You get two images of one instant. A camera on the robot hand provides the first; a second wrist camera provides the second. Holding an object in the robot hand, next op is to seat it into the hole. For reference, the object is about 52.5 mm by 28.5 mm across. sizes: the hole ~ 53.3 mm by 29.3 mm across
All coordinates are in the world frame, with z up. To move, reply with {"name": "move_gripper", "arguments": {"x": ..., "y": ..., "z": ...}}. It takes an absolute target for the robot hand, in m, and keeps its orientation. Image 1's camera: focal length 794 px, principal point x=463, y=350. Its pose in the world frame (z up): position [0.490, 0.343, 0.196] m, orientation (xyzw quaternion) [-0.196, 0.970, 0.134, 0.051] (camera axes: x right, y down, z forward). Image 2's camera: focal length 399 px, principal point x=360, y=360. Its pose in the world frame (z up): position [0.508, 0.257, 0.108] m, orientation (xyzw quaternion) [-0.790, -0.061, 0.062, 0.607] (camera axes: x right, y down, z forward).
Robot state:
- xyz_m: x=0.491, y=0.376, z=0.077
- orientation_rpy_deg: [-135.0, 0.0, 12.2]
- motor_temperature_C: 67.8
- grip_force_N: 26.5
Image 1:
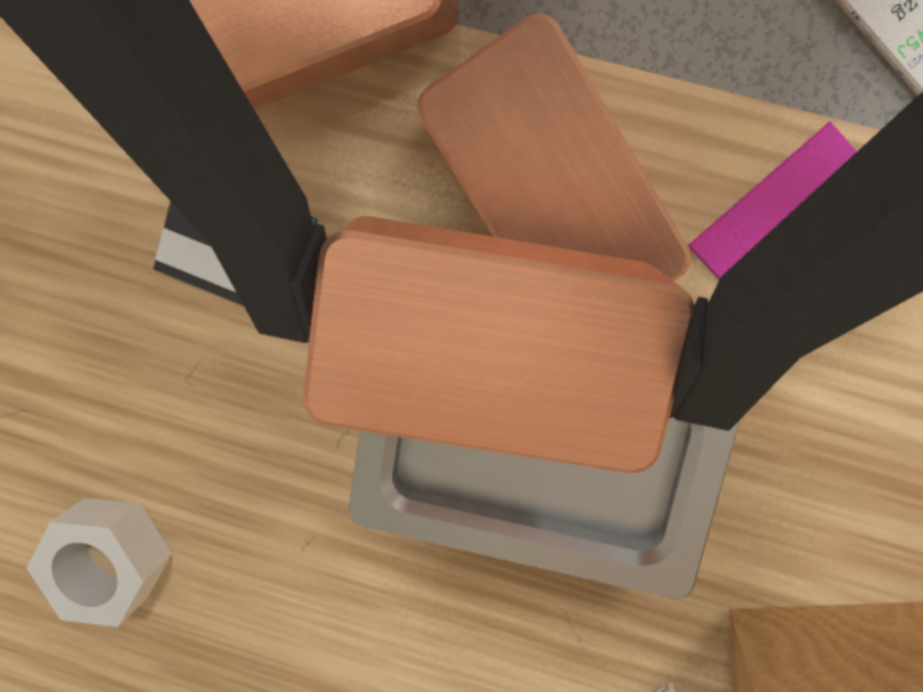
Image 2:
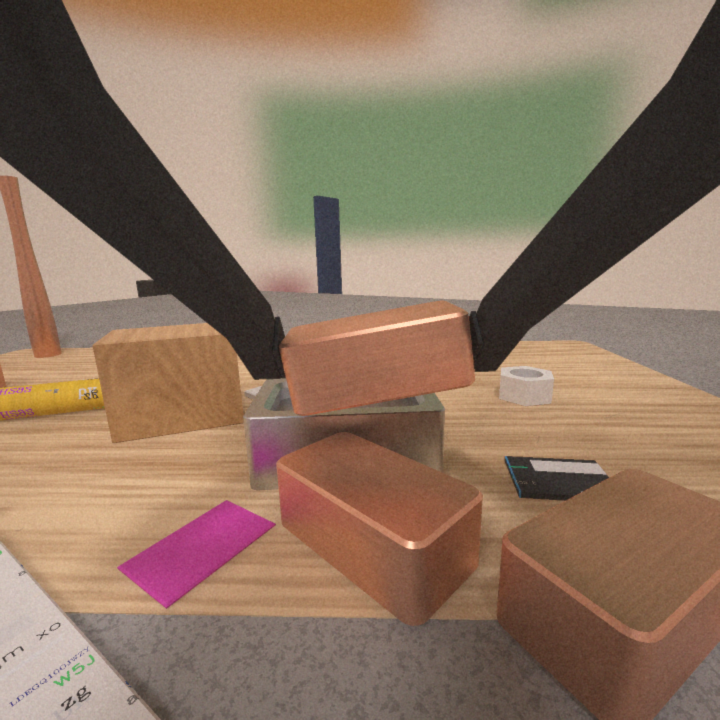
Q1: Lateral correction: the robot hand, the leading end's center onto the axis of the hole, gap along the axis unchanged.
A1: {"name": "move_gripper", "arguments": {"x": 0.474, "y": 0.399, "z": 0.077}}

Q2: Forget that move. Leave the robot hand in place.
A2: {"name": "move_gripper", "arguments": {"x": 0.491, "y": 0.376, "z": 0.077}}
